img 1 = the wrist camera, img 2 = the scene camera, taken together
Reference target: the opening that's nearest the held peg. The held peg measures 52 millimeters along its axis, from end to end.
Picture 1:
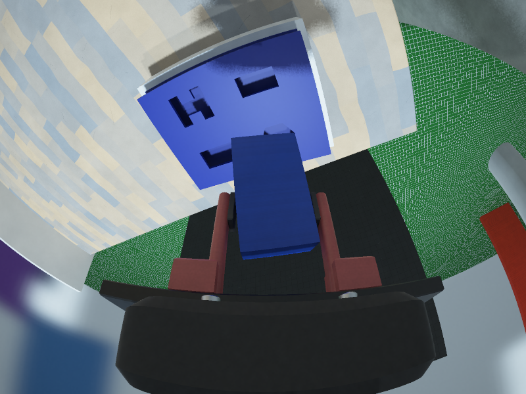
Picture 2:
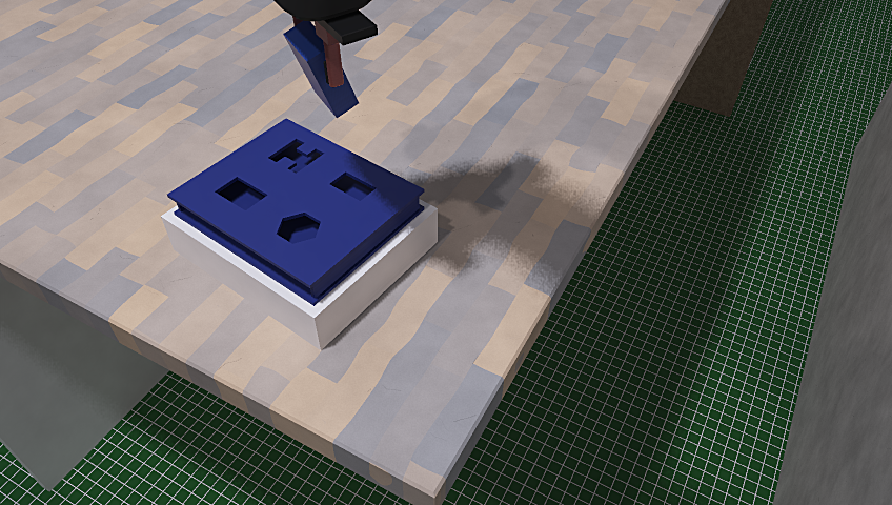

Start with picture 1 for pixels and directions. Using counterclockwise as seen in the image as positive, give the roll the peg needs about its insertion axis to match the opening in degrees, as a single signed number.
20

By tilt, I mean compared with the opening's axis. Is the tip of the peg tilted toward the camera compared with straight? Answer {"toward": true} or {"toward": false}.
{"toward": true}

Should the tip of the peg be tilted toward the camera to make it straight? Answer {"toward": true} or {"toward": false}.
{"toward": false}

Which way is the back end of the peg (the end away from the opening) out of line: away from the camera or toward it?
Away from the camera

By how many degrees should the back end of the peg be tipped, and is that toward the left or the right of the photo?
7°, toward the left.

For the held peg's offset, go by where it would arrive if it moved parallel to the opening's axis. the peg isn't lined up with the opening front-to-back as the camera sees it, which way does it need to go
forward, toward the camera

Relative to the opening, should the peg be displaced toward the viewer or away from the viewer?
Toward the viewer

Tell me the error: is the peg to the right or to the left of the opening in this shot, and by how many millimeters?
To the right, 4.3 millimeters

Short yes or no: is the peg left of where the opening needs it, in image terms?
No

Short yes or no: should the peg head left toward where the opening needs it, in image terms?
Yes
